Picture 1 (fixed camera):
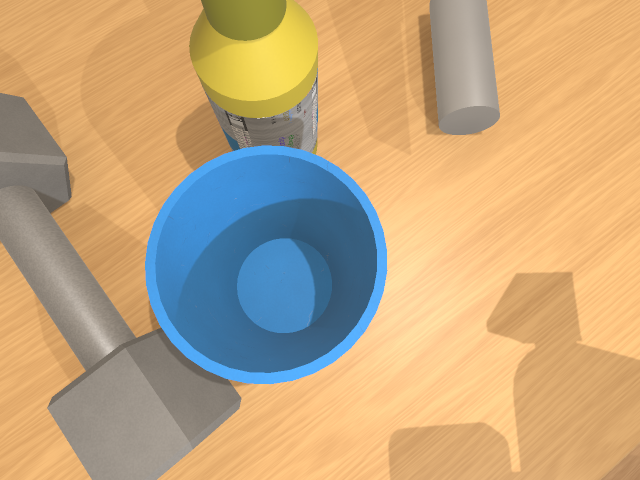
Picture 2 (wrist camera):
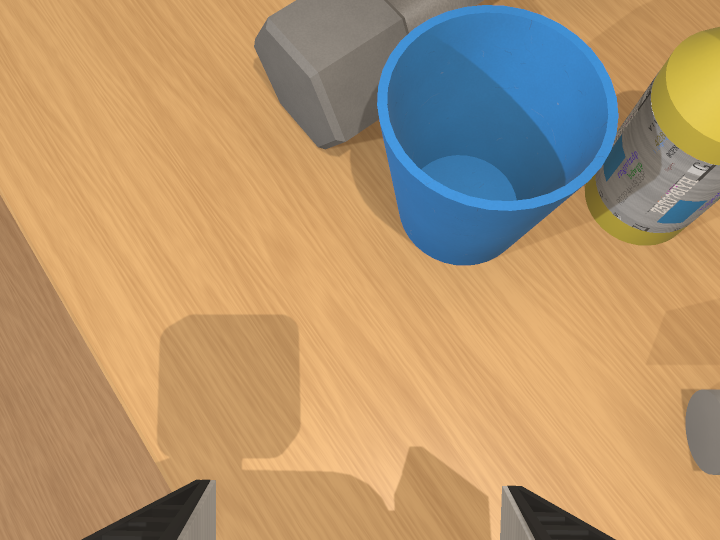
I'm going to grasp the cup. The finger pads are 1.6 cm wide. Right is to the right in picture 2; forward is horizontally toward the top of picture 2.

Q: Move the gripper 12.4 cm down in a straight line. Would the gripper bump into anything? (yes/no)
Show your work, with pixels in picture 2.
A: Path of the gripper's tip: (358, 515) to (358, 511)
Height above the table: 12.0 cm to -0.4 cm
After 11.8 cm, a finger hits the table at (273, 528).
Answer: yes
